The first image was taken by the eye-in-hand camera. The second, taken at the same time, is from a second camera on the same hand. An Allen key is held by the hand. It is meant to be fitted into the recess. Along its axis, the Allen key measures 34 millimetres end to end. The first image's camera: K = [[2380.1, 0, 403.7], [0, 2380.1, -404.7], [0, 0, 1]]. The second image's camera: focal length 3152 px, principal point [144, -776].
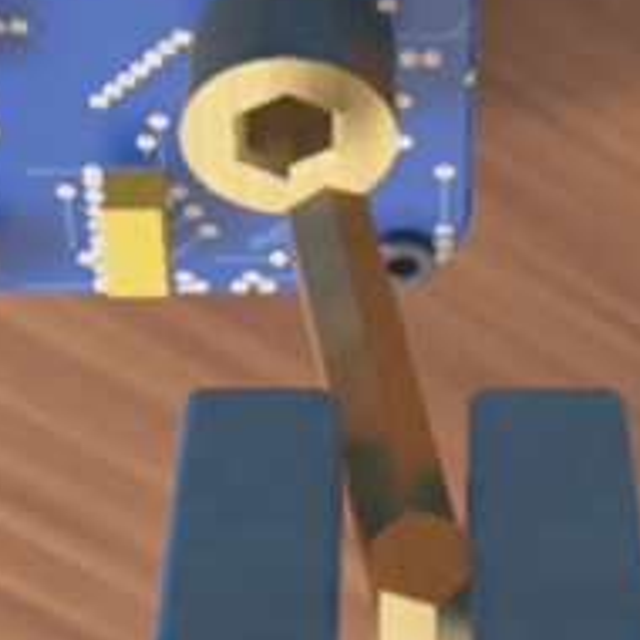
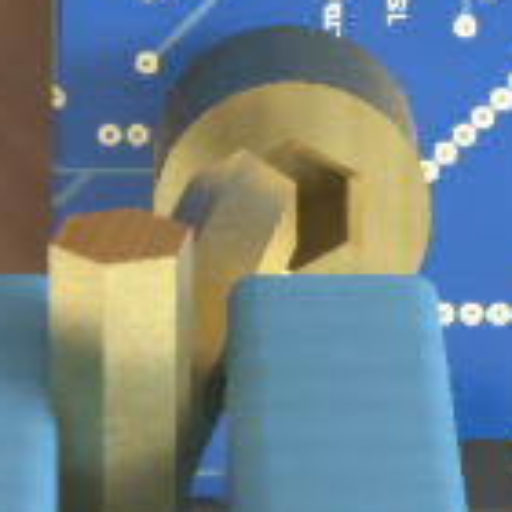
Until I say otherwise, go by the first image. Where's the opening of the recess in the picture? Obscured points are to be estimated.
[288, 137]

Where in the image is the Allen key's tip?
[326, 213]

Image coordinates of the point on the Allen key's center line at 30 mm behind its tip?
[419, 580]

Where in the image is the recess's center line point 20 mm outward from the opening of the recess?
[276, 360]

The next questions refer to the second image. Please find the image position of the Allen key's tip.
[245, 206]

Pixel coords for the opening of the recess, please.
[292, 215]

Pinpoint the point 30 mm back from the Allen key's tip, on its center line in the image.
[123, 453]

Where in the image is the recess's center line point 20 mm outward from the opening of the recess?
[310, 379]

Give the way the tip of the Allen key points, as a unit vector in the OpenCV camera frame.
[0.22, -0.08, 0.97]

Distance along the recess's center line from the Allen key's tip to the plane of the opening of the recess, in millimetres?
4.8 mm

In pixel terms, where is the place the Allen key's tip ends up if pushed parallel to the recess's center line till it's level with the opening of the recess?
[243, 171]

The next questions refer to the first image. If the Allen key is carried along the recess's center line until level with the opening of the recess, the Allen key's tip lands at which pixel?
[327, 163]

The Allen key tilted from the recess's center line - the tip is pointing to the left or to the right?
left

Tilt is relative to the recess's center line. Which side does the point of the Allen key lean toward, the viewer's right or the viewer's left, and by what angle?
The viewer's left, 13°

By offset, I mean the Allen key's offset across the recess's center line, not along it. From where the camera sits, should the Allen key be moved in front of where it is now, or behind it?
in front

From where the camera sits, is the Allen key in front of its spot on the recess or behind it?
behind

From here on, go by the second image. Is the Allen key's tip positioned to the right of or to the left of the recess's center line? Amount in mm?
left, 2.6 mm

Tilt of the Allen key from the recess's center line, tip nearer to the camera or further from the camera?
further

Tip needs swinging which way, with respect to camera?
Toward the camera.
